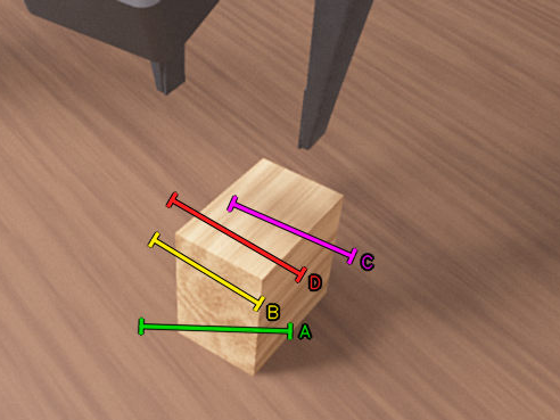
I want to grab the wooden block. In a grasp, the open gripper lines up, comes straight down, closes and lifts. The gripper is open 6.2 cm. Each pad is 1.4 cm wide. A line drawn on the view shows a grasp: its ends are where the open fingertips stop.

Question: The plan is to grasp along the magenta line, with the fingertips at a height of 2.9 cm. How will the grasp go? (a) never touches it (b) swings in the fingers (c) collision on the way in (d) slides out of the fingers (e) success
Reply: e
